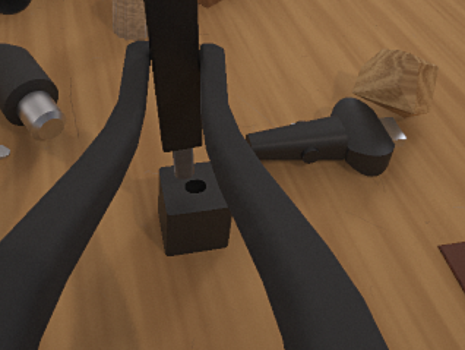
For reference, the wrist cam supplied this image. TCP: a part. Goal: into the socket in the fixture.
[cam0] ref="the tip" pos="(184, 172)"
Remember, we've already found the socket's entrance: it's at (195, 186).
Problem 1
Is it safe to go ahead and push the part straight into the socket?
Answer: No. Swing the part's rear end 4 degrees right and 11 degrees farther from the camera, pivoting on its tip. Shift the part 3.0 mm right and 1.7 mm farther from the camera. Then guide it straight in.
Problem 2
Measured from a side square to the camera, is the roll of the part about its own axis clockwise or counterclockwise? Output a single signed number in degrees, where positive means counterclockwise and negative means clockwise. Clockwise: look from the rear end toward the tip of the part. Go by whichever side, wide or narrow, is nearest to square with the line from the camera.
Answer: 5
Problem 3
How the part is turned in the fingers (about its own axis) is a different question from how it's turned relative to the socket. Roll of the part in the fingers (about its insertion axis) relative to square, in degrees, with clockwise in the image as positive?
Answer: -10°
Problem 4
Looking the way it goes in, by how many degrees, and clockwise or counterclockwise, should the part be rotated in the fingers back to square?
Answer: It should be rotated 10° clockwise back to square.
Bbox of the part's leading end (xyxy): [174, 166, 194, 179]
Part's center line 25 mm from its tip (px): (179, 111)
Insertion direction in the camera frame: [-0.09, 0.81, 0.57]
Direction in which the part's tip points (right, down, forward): [-0.01, 0.69, 0.72]
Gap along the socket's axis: 6.7 mm
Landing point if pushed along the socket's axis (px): (183, 190)
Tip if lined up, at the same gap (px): (197, 168)
